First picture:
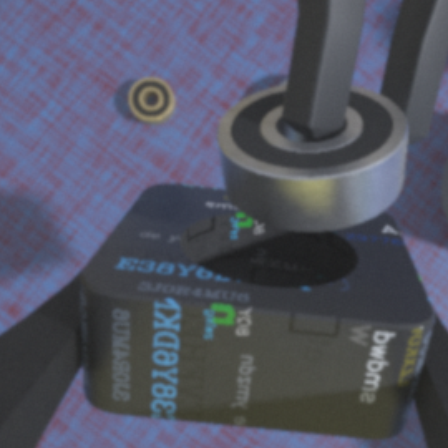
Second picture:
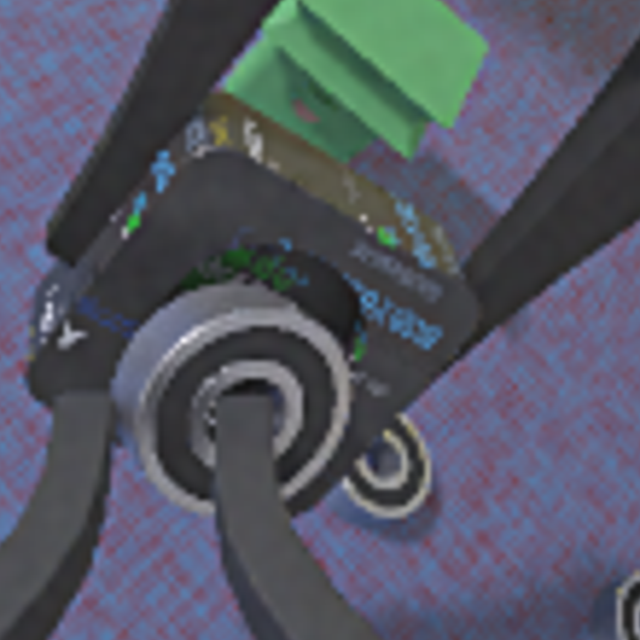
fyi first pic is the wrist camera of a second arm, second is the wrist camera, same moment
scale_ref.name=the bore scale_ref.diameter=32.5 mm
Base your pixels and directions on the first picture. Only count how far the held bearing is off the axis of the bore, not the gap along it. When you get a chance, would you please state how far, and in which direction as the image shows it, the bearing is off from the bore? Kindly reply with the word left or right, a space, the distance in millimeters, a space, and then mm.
right 6 mm
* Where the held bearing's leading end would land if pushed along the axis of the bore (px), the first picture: (303, 241)
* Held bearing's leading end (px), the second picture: (218, 387)
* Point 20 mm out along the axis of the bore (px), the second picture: (274, 415)
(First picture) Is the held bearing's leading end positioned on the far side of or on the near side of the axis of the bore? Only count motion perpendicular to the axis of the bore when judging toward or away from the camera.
Far side
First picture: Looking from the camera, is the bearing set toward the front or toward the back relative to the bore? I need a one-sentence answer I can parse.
It is set toward the back.
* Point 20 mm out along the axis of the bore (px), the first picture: (283, 137)
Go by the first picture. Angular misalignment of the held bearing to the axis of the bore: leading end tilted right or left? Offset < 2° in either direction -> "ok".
Right
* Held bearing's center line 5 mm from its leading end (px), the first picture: (312, 150)
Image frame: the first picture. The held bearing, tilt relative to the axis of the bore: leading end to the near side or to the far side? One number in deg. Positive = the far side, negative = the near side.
18.2
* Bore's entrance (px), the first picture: (270, 245)
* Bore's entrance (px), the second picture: (260, 337)
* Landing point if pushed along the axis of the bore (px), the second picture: (212, 337)
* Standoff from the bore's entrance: 13 mm
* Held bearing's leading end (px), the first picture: (313, 174)
